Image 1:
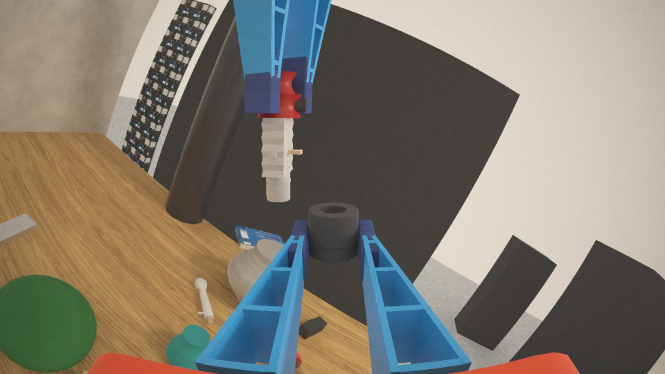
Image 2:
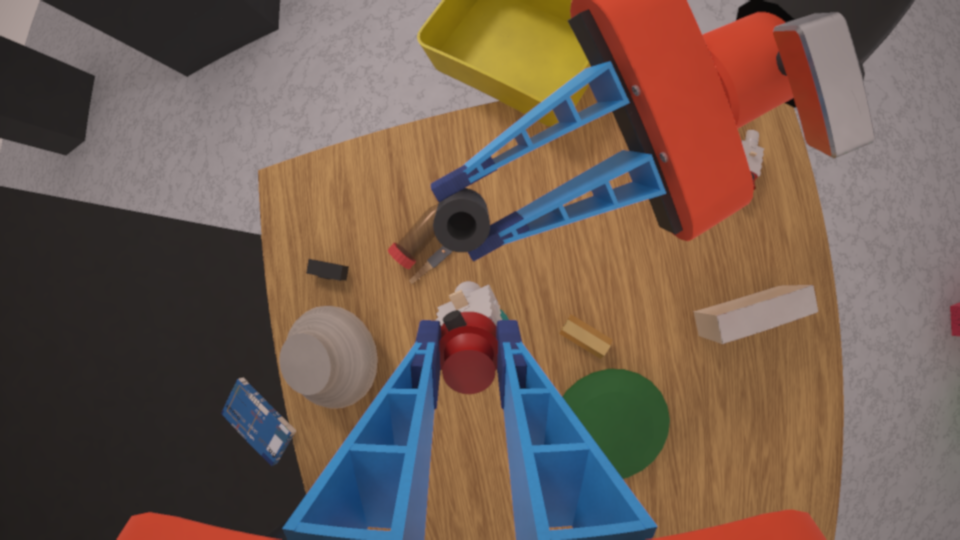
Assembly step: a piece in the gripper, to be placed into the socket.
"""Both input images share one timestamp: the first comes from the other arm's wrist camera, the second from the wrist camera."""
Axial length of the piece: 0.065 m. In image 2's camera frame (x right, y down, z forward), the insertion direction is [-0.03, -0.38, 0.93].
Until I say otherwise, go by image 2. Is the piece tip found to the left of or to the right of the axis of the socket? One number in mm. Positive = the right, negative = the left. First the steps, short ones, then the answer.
Tip at x=468, y=294, socket at x=461, y=225
Gap along the axis ≈ 1.8 mm
Pushed straight in, it lands at x=468, y=292
Its miss has a component of 8.1 px to the right
Scale that way ≈ 2.27 px/mm
Offset = 8.1 / 2.27 = 3.6 mm
=> +3.6

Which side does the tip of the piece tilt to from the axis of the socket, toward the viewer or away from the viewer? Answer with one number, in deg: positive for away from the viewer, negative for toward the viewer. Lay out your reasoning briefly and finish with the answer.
If it were straight, the piece would be seen about 25° from end-on
It's seen about 23° from end-on
Its rear end leans 25 - 23 = 2° toward the viewer, so its tip points away from the viewer
=> +2

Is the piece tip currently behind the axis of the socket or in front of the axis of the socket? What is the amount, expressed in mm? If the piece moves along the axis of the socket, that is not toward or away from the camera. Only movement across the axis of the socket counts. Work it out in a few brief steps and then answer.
Image 2: tip at x=468, y=294, socket at x=461, y=225
Image 1: tip at x=278, y=199, socket at x=333, y=209
Let g be the gap along the axis, d the offset away from image 2's camera, and s the offset to the right in image 2
s ≈ 3.6 mm
In image 2 it looks 30.4 mm out along the axis: 0.28 g + 0.96 d - 0.03 s = 30.4
In image 1 it looks 5.4 mm out along the axis: 0.96 g + 0.15 d - 0.26 s = 5.4
Solving: g = 1.7 mm, d = 31.3 mm
=> 31.3 mm behind

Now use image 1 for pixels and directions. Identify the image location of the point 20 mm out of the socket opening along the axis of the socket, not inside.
x=333, y=168

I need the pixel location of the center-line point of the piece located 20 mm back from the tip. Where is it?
x=278, y=161

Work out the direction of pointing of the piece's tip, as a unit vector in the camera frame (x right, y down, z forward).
[-0.04, 0.97, 0.24]

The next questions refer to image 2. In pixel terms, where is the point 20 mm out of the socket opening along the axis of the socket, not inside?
x=460, y=240

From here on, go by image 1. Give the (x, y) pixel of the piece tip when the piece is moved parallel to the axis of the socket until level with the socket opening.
x=278, y=202

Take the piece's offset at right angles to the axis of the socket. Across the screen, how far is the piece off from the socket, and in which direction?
27.6 mm to the left

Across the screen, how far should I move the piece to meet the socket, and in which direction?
27.6 mm to the right
